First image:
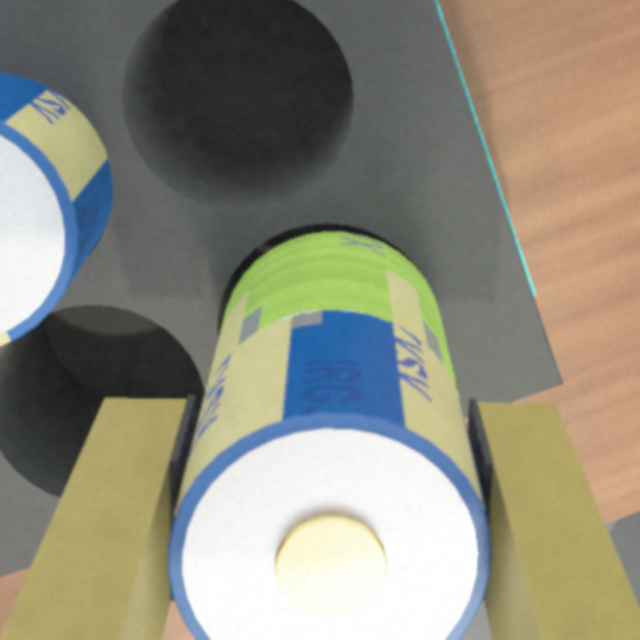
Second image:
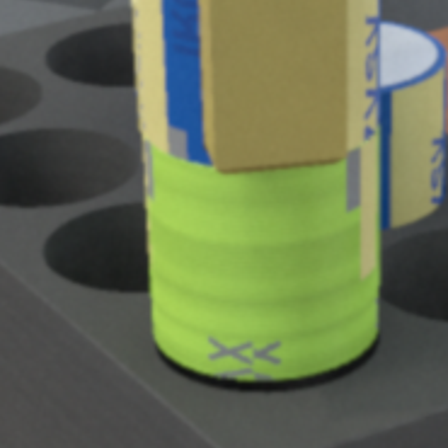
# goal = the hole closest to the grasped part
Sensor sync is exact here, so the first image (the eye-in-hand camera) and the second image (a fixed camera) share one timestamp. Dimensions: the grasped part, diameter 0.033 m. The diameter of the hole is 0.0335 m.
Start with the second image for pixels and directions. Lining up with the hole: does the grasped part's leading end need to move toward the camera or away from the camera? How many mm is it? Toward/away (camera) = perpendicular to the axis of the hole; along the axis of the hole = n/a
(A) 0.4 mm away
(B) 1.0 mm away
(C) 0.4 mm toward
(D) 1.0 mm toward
B
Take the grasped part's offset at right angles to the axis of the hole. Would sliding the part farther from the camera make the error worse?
No
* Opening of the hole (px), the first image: (327, 327)
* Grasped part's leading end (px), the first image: (332, 335)
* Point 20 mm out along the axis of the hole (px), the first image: (325, 382)
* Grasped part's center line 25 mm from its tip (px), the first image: (332, 407)
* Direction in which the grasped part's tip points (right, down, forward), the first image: [-0.07, -0.25, 0.97]
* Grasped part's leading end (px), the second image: (265, 327)
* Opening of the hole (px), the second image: (267, 337)
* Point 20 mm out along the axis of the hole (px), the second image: (264, 213)
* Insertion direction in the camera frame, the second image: [0.05, 0.83, 0.56]
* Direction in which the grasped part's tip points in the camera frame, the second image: [0.05, 0.83, 0.56]
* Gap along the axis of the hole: 2.2 mm
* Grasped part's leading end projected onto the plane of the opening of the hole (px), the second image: (266, 340)
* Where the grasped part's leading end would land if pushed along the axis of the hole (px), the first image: (332, 329)
